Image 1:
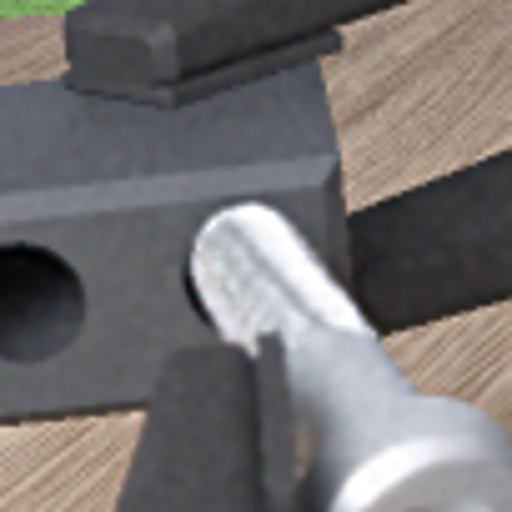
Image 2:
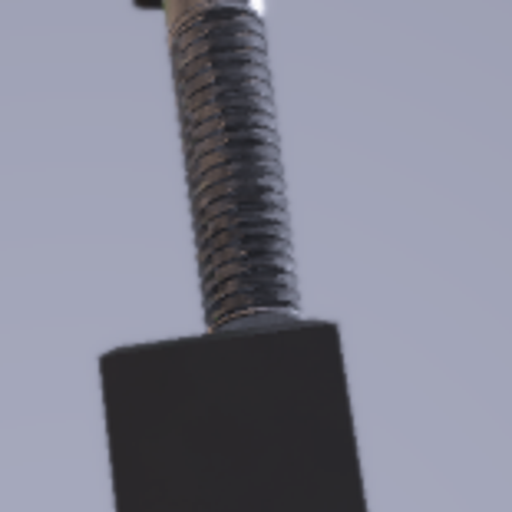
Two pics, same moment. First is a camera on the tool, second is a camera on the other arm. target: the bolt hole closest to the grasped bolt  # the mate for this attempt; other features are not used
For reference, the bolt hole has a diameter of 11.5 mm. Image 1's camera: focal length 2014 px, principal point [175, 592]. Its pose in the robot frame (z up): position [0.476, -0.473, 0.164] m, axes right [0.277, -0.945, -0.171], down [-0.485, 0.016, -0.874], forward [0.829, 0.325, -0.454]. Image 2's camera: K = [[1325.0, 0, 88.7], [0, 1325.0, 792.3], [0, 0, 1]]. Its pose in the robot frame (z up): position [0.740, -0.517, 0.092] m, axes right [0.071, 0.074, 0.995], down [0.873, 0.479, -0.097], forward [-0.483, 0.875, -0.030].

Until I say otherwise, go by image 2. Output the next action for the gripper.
Tilt the grasped bolt's back end 10° away from the viewer, pivoting on its tip. Shift the grasped bolt 2.9 mm to the left. Then guide it straight in.
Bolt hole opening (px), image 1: [247, 277]
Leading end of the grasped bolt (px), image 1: [246, 259]
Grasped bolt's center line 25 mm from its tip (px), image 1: [312, 360]
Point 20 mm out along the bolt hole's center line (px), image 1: [253, 359]
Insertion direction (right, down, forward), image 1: [0.01, -0.47, 0.88]
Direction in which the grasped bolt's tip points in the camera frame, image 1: [-0.17, -0.45, 0.88]
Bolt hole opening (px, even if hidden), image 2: [230, 371]
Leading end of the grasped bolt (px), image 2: [255, 332]
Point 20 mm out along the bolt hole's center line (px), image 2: [206, 196]
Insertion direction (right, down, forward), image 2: [0.10, 0.97, -0.23]
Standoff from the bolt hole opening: 3.8 mm
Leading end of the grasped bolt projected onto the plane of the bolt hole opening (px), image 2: [259, 367]
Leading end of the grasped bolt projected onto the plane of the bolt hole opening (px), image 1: [245, 245]
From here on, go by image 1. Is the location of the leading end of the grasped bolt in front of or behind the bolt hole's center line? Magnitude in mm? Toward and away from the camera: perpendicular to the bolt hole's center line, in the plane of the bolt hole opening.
2.9 mm in front
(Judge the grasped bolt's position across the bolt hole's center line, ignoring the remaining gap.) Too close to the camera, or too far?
Too close.
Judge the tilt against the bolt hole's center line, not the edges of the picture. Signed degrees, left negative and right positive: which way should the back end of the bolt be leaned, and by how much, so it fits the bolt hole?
-10°
